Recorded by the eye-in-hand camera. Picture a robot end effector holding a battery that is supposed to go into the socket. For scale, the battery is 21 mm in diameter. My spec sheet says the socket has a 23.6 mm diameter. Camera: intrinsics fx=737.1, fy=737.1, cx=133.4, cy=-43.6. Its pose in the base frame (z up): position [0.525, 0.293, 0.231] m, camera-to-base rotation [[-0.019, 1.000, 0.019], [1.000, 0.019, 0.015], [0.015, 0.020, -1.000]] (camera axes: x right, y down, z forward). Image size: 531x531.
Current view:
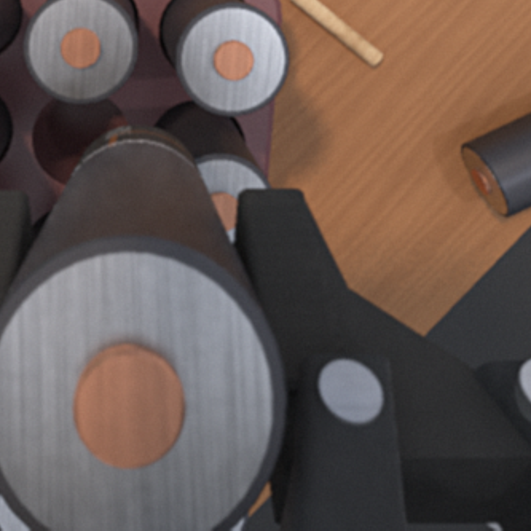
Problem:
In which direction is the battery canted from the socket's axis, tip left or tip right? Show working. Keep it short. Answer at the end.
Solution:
Tip at (137, 191)
50 mm back along its center line: (133, 297)
If it were straight, that would be at (147, 373)
The difference has a component of 14.3 px left
At about 10.76 px/mm, that's 14.3 / 10.76 = 1.3 mm
Its rear end leans asin(1.3 / 50) = 1° that way, so its tip points right
So: Right

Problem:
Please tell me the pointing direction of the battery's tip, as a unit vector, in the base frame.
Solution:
[0.14, 0.03, -0.99]

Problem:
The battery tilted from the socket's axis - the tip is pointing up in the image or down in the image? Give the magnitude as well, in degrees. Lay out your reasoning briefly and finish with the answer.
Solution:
Tip at (137, 191)
50 mm back along its center line: (133, 297)
If it were straight, that would be at (147, 373)
The difference has a component of 72.8 px up in the image
At about 10.65 px/mm, that's 72.8 / 10.65 = 6.8 mm
Its rear end leans asin(6.8 / 50) = 8° that way, so its tip points down in the image
So: Down, 8°

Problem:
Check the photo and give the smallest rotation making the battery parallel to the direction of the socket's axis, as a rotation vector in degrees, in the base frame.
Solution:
[-2, 8, 0]

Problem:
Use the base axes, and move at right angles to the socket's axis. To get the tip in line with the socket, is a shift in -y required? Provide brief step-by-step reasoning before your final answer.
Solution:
Move right ≈ -12.3 mm, along [-0.02, 1.00, 0.00]
Move down in the image ≈ 7.1 mm, along [1.00, 0.02, 0.00]
y: -12.3 × 1.0 + 7.1 × 0.02 = -12.2 mm
So: Yes

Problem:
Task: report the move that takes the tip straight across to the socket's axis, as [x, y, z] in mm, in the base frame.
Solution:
[7.4, -12.2, 0.0]

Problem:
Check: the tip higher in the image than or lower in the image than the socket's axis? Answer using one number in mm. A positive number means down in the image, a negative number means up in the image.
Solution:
-7.1

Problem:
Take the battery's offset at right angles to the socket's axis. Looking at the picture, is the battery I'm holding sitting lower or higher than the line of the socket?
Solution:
higher

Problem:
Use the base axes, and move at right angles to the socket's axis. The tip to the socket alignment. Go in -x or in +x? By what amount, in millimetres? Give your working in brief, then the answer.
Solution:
Move right ≈ -12.3 mm, along [-0.02, 1.00, 0.00]
Move down in the image ≈ 7.1 mm, along [1.00, 0.02, 0.00]
x: -12.3 × -0.02 + 7.1 × 1.0 = 7.3 mm
So: +x, 7.3 mm
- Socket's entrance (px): (80, 139)
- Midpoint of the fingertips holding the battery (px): (133, 231)
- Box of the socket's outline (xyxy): [31, 90, 129, 187]
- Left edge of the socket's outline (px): (31, 139)
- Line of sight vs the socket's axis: 15°
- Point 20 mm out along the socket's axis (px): (75, 164)
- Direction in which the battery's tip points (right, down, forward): [0.01, 0.12, 0.99]
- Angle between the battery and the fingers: 38°
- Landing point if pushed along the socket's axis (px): (132, 109)
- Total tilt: 8°
